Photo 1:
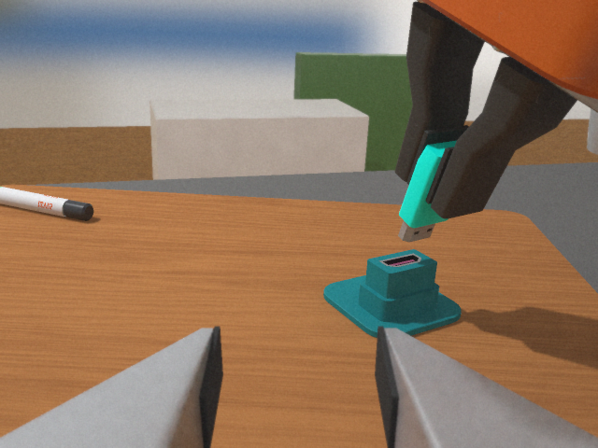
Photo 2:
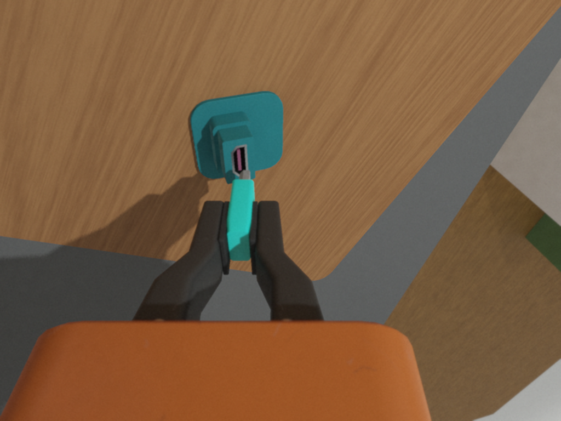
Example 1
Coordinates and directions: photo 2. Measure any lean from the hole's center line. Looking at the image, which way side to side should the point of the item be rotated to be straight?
Left

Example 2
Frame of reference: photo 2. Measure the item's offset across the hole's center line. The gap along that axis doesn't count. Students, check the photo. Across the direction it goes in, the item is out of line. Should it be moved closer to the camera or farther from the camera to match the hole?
Closer

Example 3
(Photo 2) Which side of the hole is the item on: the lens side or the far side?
the far side

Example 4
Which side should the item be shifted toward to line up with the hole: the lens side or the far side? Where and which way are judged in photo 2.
the lens side

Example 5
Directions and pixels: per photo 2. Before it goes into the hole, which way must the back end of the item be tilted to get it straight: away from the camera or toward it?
The back end must be tilted 7° away from the camera.
